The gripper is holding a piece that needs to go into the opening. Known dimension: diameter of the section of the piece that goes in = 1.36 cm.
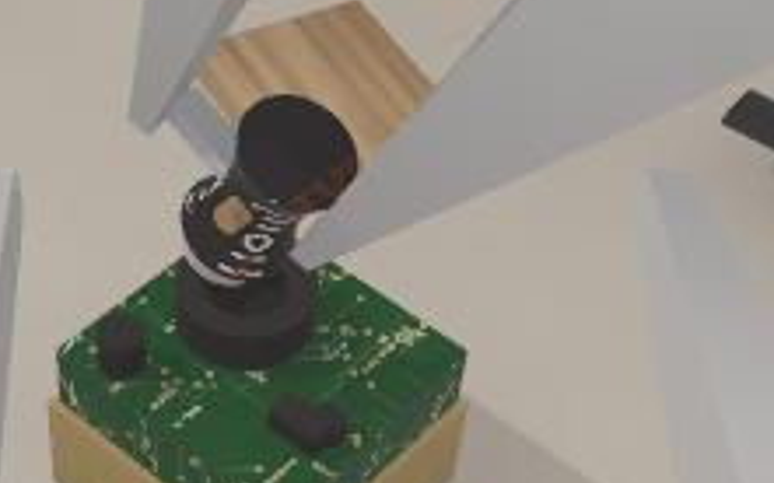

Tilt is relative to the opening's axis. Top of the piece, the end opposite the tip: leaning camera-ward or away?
Camera-ward
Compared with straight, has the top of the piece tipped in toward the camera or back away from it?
It has tipped 17.2 degrees in toward the camera.
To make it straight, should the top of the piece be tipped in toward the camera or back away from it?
It should be tipped 17.2 degrees back away from the camera.
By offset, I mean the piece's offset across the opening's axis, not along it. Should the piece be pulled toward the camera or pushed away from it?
pushed
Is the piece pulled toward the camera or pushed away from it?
pulled
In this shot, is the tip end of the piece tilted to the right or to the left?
It's tilted to the left.
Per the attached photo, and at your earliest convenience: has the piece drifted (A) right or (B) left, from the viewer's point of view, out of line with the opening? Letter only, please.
B
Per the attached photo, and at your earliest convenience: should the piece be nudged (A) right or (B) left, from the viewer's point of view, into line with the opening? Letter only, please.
A
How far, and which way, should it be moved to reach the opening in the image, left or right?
4.1 mm right
